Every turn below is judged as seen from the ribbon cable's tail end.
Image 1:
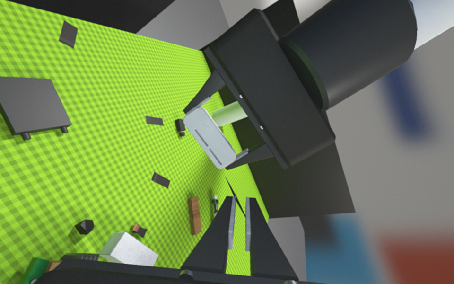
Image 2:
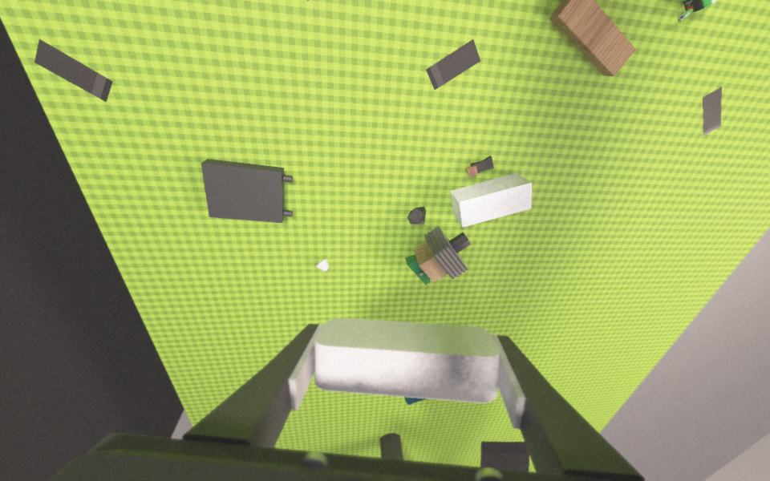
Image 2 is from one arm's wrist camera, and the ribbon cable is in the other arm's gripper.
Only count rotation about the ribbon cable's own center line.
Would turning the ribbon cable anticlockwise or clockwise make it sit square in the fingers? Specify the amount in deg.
clockwise, 30°
